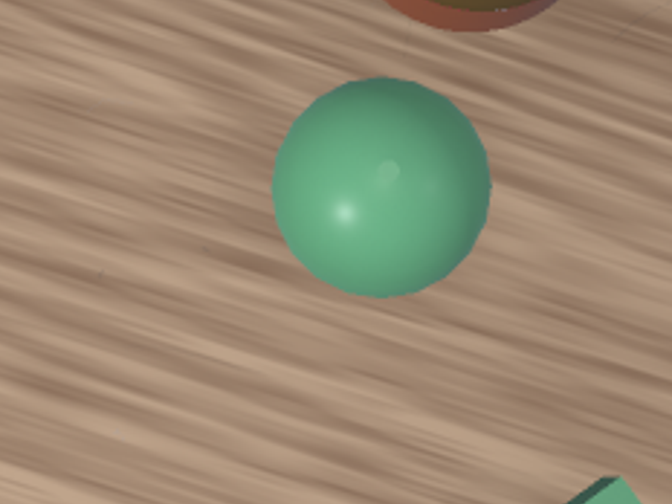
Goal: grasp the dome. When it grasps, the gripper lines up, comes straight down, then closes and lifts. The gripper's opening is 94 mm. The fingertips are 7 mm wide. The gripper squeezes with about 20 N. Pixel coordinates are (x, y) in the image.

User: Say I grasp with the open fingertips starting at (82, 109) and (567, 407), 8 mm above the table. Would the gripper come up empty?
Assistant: Yes.
